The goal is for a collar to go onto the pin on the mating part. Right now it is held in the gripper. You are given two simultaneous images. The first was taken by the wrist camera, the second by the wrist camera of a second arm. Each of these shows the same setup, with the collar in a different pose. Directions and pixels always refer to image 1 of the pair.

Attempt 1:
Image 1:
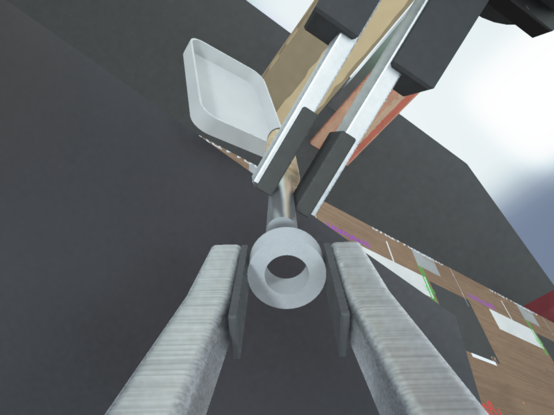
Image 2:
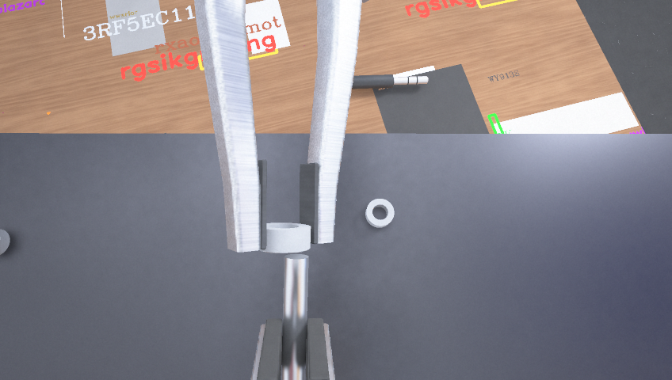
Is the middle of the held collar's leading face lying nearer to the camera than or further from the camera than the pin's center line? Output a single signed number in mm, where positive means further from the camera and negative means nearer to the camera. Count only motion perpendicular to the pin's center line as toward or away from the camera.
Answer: 8
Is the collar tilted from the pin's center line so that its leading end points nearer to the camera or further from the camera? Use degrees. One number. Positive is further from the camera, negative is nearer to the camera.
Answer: 0
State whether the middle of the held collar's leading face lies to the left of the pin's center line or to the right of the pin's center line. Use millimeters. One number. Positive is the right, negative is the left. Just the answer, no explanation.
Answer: 1
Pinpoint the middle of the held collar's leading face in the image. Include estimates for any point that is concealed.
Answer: (286, 260)
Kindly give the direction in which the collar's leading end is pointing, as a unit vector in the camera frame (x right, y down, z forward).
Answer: [0.00, -0.33, 0.94]

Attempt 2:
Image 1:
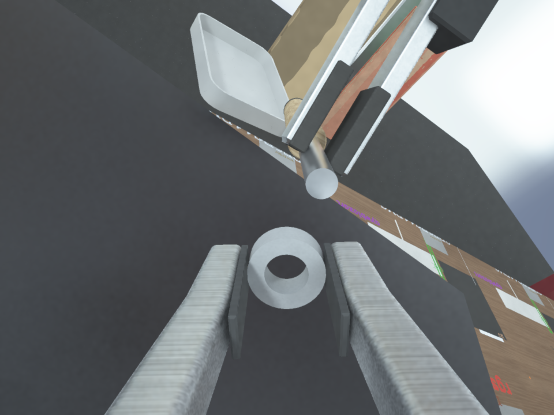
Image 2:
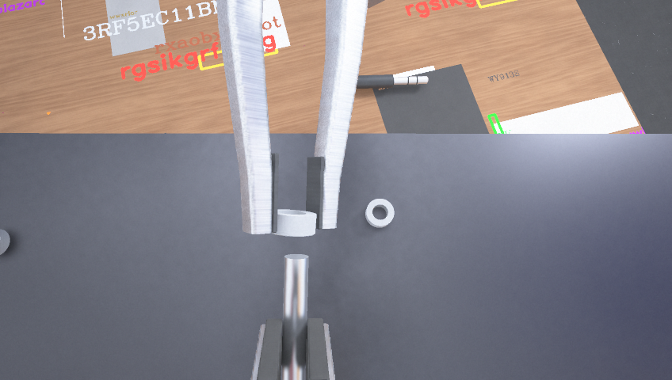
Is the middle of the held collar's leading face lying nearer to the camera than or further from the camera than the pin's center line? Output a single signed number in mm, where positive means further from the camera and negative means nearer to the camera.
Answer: 20
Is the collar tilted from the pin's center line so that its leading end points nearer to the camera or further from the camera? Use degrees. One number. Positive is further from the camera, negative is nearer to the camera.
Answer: 3
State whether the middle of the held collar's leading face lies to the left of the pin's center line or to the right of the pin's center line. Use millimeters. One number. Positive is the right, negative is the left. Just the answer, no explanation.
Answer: -13
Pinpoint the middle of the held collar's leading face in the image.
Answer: (286, 260)
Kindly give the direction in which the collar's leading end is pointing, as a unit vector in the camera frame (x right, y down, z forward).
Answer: [0.02, -0.32, 0.95]
